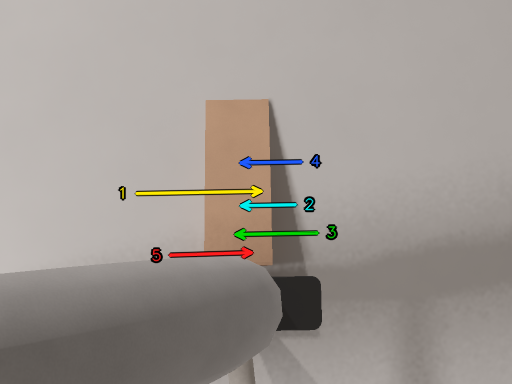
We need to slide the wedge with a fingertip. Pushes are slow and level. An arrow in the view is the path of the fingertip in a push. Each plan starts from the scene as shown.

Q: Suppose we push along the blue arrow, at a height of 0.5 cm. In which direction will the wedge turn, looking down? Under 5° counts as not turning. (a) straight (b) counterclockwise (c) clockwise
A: b

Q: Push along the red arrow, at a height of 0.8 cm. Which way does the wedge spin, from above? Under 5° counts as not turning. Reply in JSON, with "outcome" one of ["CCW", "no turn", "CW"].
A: {"outcome": "CCW"}
